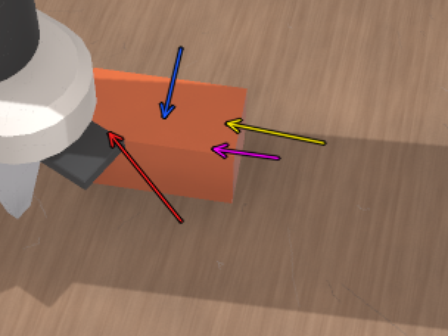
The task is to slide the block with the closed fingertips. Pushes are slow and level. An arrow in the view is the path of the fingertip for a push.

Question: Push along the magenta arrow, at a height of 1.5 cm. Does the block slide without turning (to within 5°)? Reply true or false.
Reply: true

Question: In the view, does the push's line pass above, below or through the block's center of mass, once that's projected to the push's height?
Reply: Through it

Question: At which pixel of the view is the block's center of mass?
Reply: (163, 135)

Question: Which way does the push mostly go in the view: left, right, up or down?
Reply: left
